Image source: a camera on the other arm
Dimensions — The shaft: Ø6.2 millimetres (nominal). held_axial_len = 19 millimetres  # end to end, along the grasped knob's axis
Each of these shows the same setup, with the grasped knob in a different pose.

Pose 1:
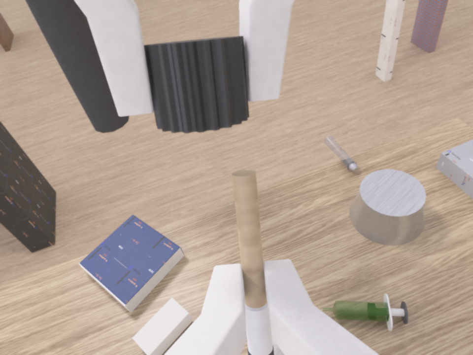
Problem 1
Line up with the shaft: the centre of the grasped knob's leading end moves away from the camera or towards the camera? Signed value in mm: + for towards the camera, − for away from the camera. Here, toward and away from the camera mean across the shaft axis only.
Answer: -0.7

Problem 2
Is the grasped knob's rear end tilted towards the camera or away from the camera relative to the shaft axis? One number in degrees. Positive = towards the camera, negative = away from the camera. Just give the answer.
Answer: 7

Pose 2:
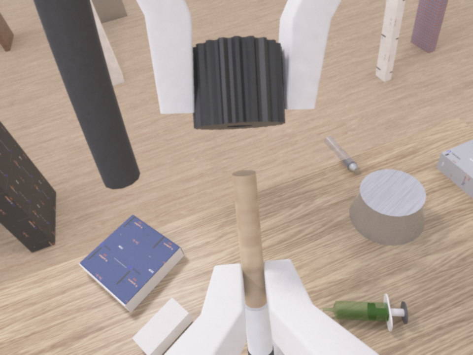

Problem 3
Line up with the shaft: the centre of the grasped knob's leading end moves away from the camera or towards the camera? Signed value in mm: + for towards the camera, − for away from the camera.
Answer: 0.0

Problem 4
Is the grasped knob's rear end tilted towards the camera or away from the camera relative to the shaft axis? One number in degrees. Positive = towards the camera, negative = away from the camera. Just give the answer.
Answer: -11

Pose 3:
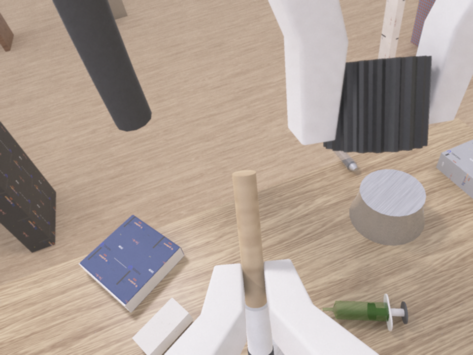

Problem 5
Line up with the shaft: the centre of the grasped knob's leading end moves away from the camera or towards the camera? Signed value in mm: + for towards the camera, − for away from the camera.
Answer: -1.6

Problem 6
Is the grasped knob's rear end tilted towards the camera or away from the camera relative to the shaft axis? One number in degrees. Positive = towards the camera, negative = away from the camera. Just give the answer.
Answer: -2

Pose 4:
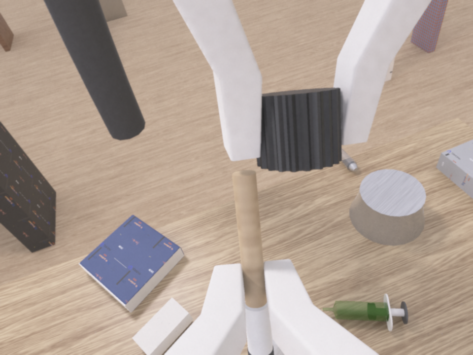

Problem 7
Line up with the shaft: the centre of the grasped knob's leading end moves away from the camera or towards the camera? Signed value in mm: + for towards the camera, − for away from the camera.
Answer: 6.8

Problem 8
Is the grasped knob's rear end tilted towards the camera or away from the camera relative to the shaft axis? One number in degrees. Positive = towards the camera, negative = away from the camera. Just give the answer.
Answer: 0

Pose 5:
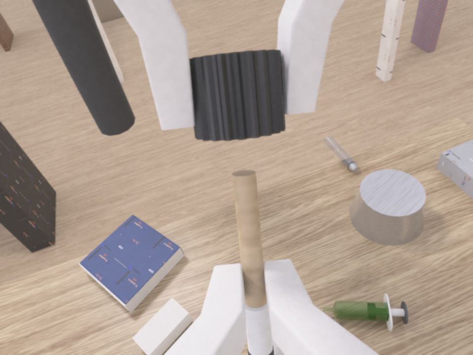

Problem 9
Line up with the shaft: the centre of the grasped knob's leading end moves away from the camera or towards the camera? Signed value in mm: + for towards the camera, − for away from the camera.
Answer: 0.0

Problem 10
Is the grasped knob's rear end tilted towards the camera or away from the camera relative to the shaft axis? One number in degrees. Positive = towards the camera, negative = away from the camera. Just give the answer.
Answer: 0

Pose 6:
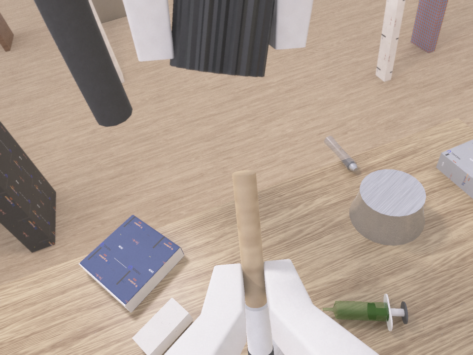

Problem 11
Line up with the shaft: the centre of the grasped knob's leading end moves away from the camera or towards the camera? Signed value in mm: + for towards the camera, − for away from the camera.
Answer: 0.3

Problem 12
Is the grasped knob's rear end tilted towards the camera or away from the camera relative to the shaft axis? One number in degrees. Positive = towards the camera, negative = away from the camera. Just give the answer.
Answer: 5
